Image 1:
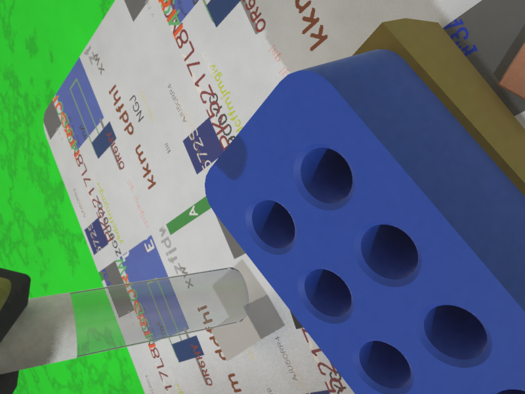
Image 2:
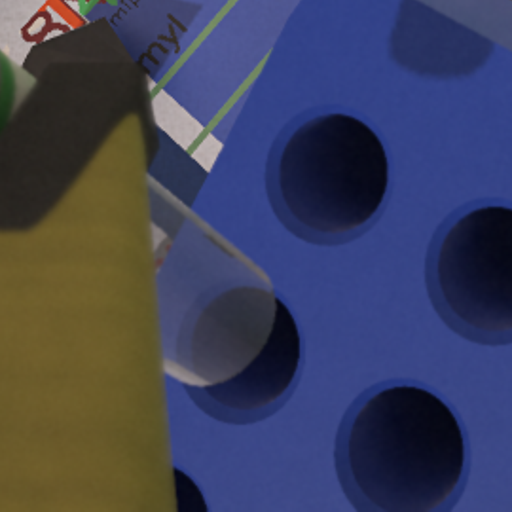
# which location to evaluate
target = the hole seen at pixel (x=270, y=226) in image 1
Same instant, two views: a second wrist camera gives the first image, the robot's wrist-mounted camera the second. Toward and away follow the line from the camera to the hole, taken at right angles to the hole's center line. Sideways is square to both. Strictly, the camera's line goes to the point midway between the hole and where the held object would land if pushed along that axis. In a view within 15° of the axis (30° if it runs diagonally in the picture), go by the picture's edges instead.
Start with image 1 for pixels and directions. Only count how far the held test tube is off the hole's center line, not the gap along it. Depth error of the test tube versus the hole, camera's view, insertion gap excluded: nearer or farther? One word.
nearer
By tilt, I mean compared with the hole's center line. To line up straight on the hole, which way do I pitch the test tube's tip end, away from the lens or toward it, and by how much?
Away from the lens, 16°
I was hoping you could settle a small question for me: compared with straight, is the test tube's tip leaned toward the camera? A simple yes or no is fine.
Yes
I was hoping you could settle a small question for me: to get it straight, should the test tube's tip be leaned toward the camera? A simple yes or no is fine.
No
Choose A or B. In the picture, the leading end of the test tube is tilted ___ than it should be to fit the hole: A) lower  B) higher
A
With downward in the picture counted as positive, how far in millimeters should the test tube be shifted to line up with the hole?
-9 mm
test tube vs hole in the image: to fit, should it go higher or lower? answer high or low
high
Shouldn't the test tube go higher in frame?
Yes
